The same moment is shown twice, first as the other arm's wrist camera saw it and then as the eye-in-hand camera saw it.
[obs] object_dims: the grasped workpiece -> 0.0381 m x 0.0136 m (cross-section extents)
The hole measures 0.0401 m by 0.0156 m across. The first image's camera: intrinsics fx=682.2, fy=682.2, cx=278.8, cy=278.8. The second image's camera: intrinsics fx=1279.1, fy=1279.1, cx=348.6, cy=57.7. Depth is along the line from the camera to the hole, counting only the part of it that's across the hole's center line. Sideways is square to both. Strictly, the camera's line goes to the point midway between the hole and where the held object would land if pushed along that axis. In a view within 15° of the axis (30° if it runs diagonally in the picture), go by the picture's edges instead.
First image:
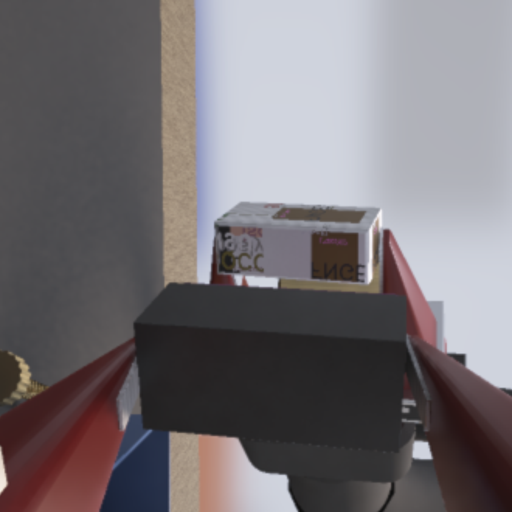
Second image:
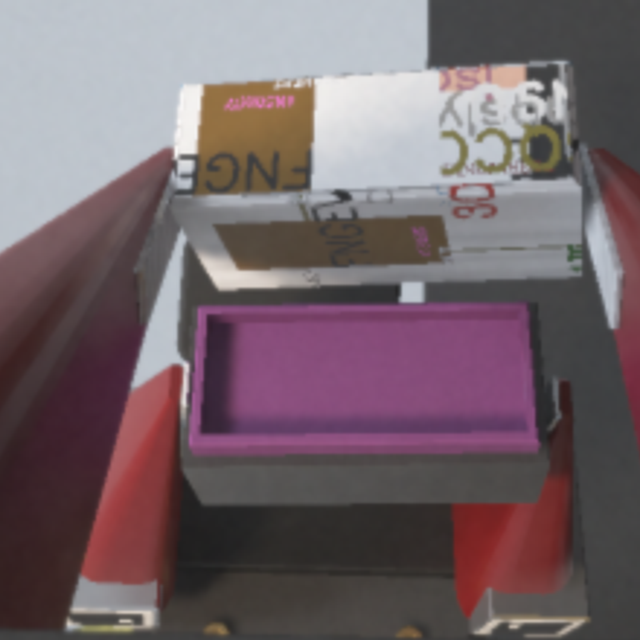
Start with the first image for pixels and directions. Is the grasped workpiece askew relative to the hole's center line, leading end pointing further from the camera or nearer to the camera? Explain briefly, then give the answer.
Leading end at [289, 253]
20 mm back along its center line: [309, 230]
If it were straight, that would be at [301, 230]
The difference has a component of 3.3 px nearer to the camera
At about 3.58 px/mm, that's 3.3 / 3.58 = 0.9 mm
Its rear end leans asin(0.9 / 20) = 3° that way, so its leading end points further from the camera
So: further

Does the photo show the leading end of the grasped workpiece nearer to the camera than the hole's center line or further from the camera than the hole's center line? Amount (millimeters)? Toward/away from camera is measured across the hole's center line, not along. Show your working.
Leading end at [289, 253], hole at [288, 329]
Gap along the axis ≈ 29.5 mm
Pushed straight in, it lands at [265, 300]
Its miss has a component of 17.3 px nearer to the camera
Scale that way ≈ 4.5 px/mm
Offset = 17.3 / 4.5 = 3.8 mm
So: nearer, 3.8 mm

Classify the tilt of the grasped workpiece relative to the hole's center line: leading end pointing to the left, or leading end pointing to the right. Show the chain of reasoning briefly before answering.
Leading end at [289, 253]
20 mm back along its center line: [309, 230]
If it were straight, that would be at [301, 230]
The difference has a component of 7.5 px to the right
At about 3.76 px/mm, that's 7.5 / 3.76 = 2.0 mm
Its rear end leans asin(2.0 / 20) = 6° that way, so its leading end points to the left
So: left

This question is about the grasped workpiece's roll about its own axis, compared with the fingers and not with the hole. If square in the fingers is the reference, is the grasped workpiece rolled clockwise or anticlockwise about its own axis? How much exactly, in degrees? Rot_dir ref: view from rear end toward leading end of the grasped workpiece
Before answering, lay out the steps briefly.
Across its leading end, its midline runs from [217, 249] to [365, 258]
Square in the fingers, that would run from [217, 249] to [365, 258]
So it's rolled about 0°
So: 0°

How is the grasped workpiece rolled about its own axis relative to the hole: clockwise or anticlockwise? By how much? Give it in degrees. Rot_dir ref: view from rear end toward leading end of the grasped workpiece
clockwise, 1°

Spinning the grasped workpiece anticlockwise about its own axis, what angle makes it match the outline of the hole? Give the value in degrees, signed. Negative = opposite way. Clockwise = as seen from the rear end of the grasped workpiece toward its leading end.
+1
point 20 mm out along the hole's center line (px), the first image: [302, 292]
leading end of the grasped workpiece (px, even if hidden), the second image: [397, 226]
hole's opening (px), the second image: [363, 371]
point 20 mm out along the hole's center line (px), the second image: [357, 312]
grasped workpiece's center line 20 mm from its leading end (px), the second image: [372, 137]
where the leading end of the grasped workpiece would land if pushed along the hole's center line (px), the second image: [399, 324]
